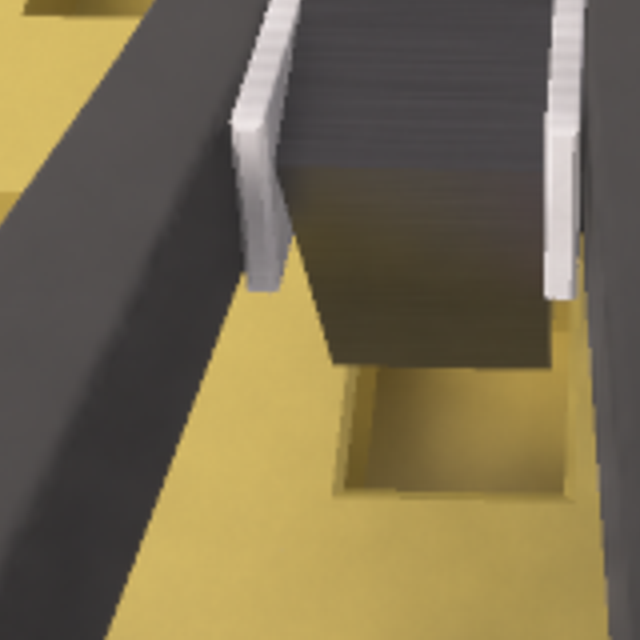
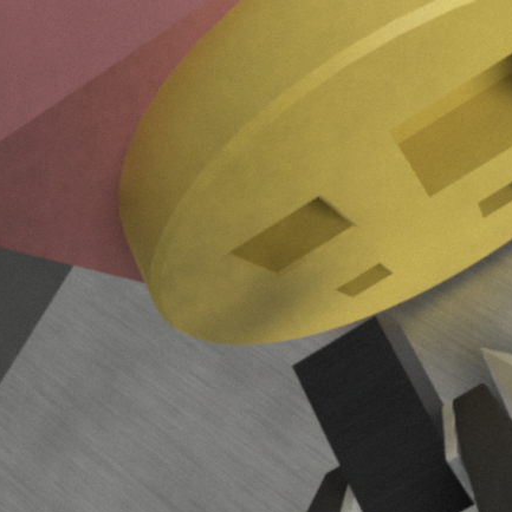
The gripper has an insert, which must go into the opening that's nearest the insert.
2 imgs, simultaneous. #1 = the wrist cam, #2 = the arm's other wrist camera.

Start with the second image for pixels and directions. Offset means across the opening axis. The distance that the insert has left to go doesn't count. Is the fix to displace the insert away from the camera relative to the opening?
No

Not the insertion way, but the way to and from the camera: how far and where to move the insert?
1.1 mm closer to the camera
